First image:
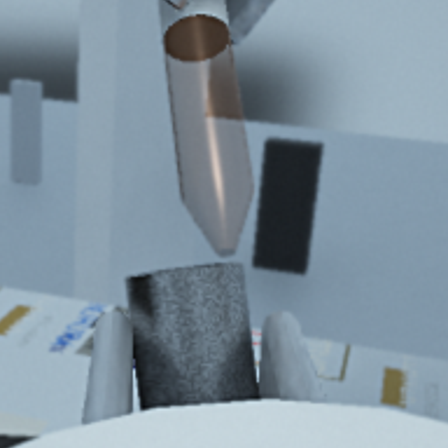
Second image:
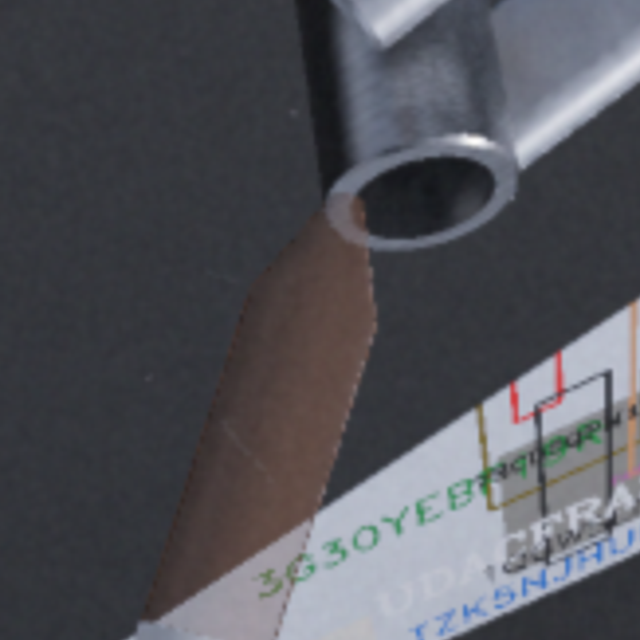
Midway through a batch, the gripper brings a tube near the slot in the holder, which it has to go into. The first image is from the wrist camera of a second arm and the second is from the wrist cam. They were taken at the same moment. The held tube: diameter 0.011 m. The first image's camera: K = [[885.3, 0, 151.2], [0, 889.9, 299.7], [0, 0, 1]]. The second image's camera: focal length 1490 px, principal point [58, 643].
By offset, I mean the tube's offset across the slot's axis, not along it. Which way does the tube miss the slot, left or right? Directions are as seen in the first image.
right
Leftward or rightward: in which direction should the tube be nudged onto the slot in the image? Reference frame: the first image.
Leftward
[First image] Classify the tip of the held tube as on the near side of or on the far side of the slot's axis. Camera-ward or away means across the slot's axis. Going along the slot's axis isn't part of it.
Far side
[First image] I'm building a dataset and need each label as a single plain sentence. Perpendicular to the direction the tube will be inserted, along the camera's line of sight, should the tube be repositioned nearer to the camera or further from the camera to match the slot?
It should be repositioned nearer to the camera.
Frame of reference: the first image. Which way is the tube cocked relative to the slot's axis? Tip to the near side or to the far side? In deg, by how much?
25 deg to the near side
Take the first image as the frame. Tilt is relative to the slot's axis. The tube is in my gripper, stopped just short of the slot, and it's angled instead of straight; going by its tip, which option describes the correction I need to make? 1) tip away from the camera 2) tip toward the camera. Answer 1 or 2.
1
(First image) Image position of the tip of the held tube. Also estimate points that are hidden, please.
[225, 253]
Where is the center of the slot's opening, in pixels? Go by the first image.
[183, 268]
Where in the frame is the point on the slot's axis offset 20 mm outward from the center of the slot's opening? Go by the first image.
[165, 124]
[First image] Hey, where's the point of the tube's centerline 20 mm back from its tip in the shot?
[210, 138]
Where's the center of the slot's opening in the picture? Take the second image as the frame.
[422, 199]
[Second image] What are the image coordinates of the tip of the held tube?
[347, 200]
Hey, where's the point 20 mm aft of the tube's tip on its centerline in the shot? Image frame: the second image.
[275, 422]
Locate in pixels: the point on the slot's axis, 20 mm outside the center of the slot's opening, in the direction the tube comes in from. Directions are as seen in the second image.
[456, 409]
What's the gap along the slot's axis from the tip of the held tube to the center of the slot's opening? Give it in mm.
1.7 mm
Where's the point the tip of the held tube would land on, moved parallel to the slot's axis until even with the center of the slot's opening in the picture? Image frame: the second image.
[344, 183]
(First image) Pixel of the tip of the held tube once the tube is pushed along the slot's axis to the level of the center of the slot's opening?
[227, 264]
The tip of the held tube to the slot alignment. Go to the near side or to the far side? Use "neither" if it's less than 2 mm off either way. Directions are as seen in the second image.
Far side
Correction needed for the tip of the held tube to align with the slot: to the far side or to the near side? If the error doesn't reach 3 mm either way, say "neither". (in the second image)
Far side
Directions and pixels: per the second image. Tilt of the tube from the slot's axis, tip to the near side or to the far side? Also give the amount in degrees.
5 deg to the near side
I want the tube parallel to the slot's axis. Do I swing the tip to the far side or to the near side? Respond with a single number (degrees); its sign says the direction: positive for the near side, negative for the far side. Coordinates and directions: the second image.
-5
